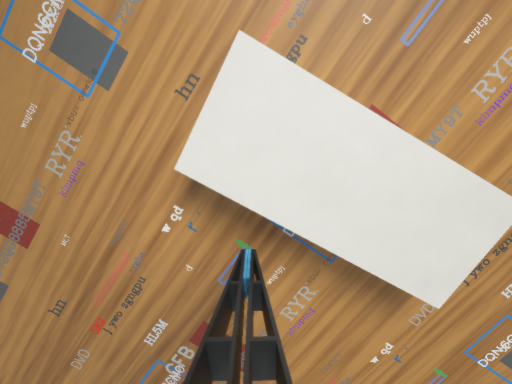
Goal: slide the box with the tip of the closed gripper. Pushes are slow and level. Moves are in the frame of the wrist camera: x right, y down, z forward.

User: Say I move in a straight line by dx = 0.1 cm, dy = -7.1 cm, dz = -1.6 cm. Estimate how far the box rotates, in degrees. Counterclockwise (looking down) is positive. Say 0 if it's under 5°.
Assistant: -24

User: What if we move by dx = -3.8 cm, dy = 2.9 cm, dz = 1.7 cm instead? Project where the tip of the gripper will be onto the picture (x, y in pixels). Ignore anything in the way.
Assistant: [195, 293]
